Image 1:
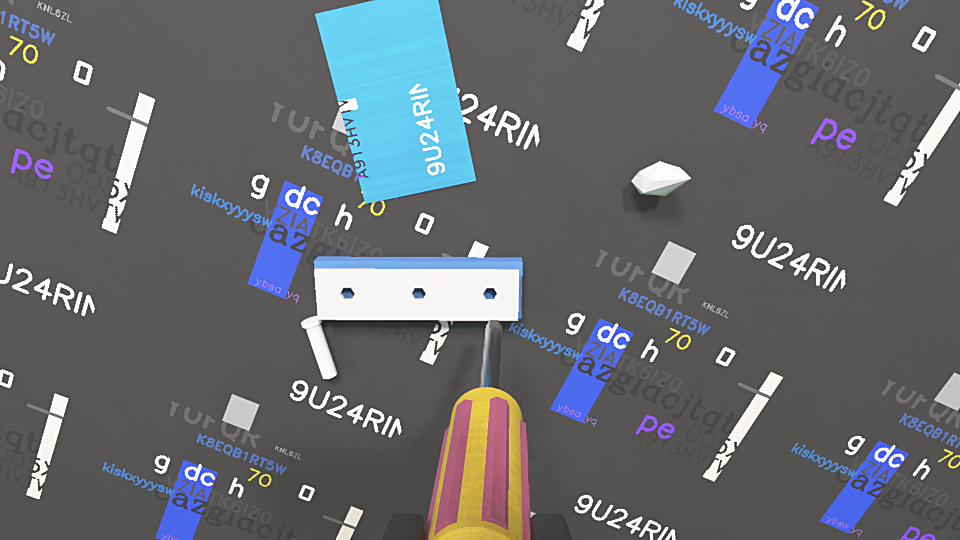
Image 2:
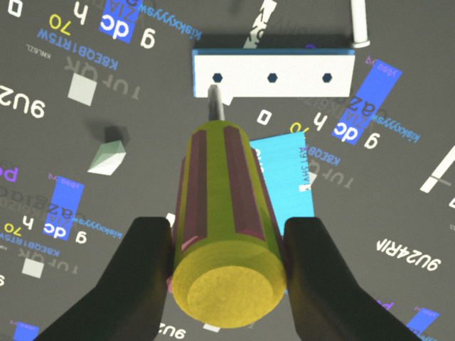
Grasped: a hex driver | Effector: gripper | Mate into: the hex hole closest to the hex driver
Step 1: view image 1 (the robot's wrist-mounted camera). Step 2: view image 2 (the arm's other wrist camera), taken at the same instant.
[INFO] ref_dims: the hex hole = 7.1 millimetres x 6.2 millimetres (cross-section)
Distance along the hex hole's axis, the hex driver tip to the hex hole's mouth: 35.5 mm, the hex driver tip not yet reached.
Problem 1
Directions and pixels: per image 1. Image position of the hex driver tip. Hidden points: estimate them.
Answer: [494, 325]
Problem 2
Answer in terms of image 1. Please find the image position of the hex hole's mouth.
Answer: [490, 294]
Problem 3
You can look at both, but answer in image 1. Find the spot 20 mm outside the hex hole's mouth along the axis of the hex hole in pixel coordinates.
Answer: [490, 309]
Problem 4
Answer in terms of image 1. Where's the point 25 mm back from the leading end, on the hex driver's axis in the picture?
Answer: [492, 349]
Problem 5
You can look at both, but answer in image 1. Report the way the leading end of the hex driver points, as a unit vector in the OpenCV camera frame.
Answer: [0.05, -0.27, 0.96]
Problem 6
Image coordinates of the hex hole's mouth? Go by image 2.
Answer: [217, 77]
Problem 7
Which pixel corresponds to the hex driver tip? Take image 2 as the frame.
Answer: [214, 89]
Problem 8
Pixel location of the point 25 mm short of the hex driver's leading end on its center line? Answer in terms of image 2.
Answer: [215, 103]
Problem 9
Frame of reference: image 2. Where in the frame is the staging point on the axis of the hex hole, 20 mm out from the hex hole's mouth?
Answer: [217, 85]
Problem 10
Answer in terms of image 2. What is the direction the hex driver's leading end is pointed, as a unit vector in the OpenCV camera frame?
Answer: [-0.05, -0.46, 0.89]
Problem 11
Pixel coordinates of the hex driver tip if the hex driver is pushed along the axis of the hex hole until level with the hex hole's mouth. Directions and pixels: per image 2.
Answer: [215, 75]
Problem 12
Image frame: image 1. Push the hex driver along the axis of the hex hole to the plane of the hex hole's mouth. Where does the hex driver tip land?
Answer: [492, 297]
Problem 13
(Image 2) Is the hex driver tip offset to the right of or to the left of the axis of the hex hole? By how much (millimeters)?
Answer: 1.3 mm left
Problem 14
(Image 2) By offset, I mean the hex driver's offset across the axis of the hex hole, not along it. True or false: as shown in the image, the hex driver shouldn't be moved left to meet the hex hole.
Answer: True
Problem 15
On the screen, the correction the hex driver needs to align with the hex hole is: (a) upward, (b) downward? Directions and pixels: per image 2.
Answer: (b) downward
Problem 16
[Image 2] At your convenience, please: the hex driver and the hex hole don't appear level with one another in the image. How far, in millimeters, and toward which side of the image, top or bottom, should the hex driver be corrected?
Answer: Toward the bottom, 1.7 mm
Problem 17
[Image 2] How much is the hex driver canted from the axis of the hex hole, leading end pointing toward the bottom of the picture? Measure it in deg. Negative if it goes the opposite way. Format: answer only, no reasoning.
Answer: -1
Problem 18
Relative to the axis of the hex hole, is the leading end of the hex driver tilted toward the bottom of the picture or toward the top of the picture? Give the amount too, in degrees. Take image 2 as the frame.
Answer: 1° up
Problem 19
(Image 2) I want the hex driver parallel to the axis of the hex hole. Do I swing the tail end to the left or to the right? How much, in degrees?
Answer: 3° left
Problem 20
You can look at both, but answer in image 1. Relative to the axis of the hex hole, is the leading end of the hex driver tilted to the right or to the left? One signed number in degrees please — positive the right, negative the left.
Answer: 3
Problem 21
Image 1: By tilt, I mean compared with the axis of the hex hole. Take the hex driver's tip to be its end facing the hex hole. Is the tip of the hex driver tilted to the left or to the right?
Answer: The tip is tilted to the right.
